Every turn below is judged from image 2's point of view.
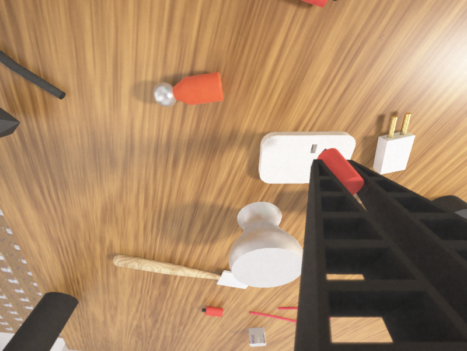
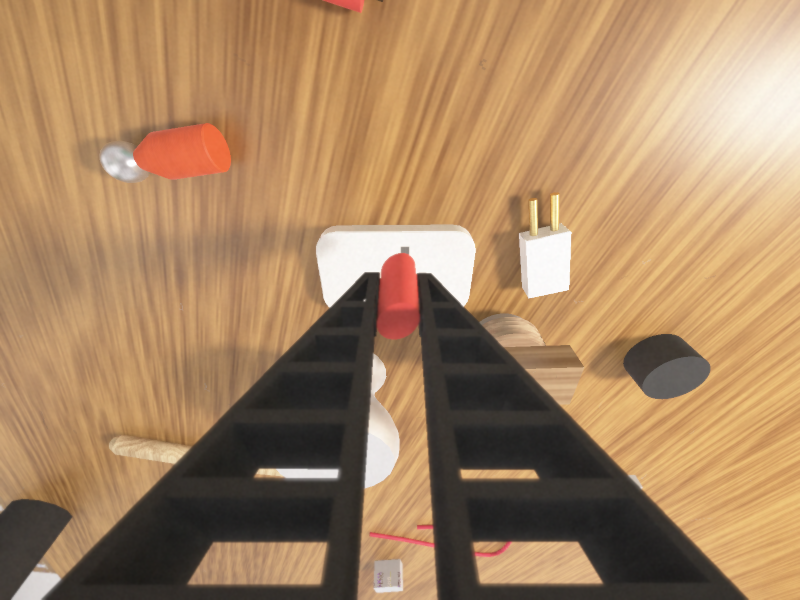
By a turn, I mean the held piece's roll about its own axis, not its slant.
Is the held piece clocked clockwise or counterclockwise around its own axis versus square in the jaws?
Clockwise
